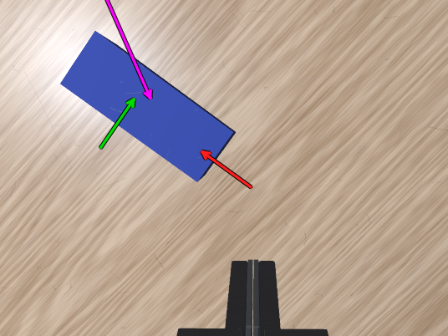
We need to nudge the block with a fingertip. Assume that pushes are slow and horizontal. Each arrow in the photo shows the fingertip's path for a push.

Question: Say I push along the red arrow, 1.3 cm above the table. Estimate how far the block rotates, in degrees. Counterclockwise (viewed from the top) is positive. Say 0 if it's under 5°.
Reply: 0
